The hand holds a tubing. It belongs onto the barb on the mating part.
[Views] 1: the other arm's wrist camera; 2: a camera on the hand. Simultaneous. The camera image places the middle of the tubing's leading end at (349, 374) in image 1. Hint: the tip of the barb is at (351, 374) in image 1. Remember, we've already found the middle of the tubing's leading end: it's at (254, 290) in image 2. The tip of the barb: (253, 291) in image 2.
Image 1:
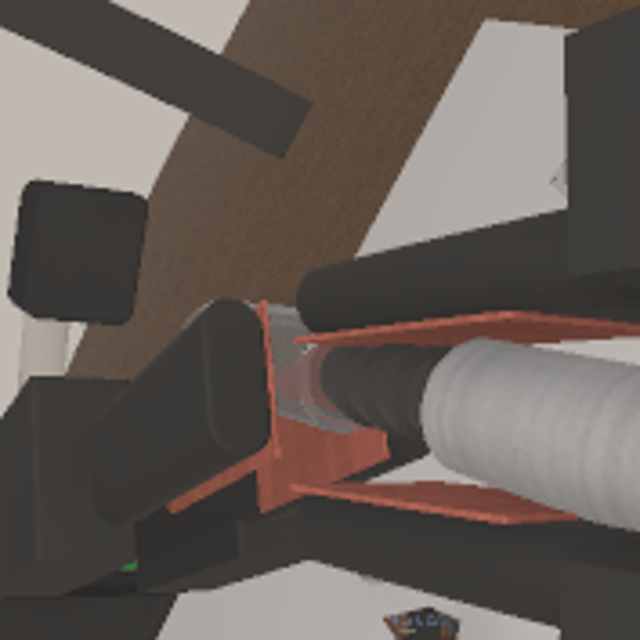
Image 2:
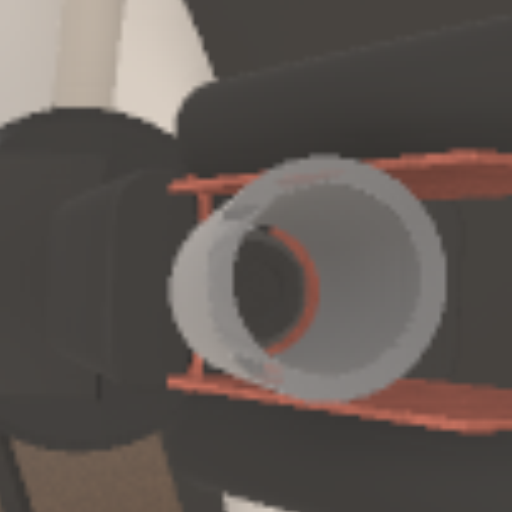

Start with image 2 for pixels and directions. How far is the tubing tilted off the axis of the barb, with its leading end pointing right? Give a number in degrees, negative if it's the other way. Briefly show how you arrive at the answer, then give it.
Leading end at (254, 290)
30 mm back along its center line: (299, 283)
If it were straight, that would be at (292, 293)
The difference has a component of 7.1 px right
At about 13.01 px/mm, that's 7.1 / 13.01 = 0.5 mm
Its tail end leans asin(0.5 / 30) = 1° that way, so its leading end points left
Answer: -1
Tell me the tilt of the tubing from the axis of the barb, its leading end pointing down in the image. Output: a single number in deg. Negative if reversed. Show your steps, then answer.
Leading end at (254, 290)
30 mm back along its center line: (299, 283)
If it were straight, that would be at (292, 293)
The difference has a component of 9.3 px up in the image
At about 13.24 px/mm, that's 9.3 / 13.24 = 0.7 mm
Its tail end leans asin(0.7 / 30) = 1° that way, so its leading end points down in the image
Answer: 1
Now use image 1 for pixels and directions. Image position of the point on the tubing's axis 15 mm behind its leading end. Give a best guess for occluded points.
(298, 363)
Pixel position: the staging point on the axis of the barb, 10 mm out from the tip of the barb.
(317, 365)
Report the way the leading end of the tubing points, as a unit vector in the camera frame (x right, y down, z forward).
[0.51, 0.16, -0.84]
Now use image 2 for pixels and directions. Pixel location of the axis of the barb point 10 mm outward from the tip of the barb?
(264, 291)
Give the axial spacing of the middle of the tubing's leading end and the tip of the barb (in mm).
0.4
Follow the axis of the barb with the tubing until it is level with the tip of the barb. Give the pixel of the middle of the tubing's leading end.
(253, 290)
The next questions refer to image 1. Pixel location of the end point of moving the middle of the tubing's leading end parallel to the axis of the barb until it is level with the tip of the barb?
(351, 374)
